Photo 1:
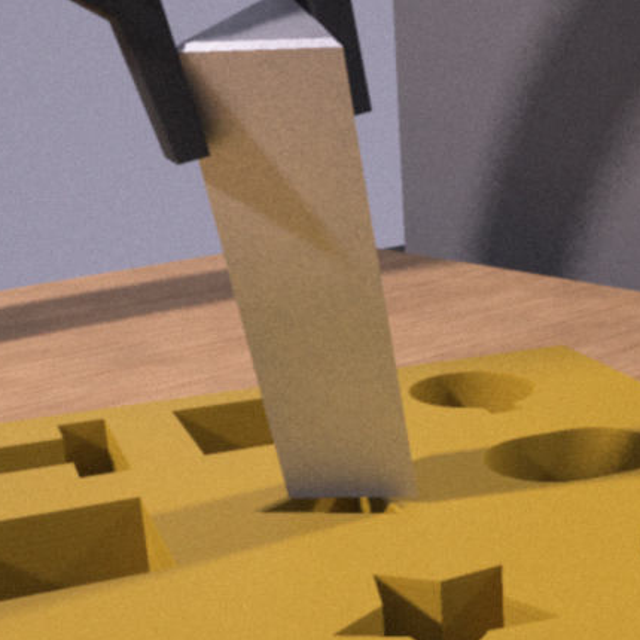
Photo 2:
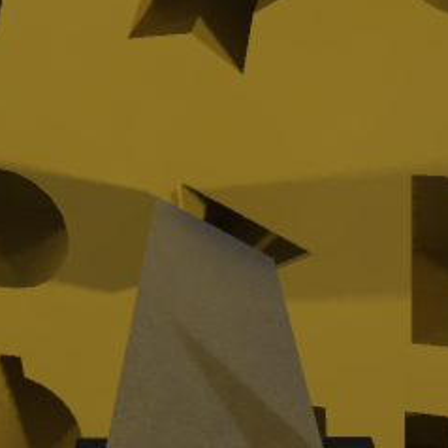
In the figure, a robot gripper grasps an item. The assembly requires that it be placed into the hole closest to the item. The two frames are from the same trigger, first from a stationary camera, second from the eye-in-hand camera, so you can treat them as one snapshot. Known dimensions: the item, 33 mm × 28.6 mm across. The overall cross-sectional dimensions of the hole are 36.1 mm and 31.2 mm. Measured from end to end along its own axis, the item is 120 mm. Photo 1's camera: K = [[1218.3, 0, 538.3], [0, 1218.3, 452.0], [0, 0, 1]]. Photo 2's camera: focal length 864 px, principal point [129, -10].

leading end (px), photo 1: [359, 474]
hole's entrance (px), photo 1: [337, 496]
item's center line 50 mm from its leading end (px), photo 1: [326, 317]
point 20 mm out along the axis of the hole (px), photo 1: [332, 422]
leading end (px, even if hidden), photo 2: [197, 258]
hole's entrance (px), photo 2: [225, 247]
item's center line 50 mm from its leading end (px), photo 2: [196, 342]
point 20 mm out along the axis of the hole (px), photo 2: [211, 299]
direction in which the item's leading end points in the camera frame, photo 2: [0.08, -0.02, 1.00]
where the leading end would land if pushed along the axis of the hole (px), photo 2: [200, 247]
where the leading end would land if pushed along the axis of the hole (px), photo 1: [360, 491]

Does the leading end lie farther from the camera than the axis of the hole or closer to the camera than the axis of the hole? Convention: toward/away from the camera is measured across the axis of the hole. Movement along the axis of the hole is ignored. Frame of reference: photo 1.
farther

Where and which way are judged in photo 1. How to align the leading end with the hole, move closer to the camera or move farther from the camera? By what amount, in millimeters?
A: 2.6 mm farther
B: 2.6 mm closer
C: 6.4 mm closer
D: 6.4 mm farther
B

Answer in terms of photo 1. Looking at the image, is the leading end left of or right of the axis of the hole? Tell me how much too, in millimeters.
right, 6.0 mm

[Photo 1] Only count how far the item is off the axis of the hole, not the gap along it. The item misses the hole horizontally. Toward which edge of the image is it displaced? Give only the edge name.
right

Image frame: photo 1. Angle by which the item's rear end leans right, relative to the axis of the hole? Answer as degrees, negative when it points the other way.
-6

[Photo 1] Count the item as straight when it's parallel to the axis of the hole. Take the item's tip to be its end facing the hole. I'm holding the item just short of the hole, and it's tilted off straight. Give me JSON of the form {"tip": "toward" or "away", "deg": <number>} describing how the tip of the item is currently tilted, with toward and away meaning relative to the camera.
{"tip": "away", "deg": 22}

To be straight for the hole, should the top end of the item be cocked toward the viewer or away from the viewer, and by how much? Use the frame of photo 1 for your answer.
Away from the viewer, 22°

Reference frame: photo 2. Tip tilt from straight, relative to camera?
22° away from the camera.

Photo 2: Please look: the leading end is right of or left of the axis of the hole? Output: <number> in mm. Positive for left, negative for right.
+5.9

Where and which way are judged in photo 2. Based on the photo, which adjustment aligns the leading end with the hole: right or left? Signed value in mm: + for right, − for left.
+5.9

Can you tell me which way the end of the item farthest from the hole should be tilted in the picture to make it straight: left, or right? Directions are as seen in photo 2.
Left

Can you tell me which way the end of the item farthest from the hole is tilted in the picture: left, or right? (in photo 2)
Right
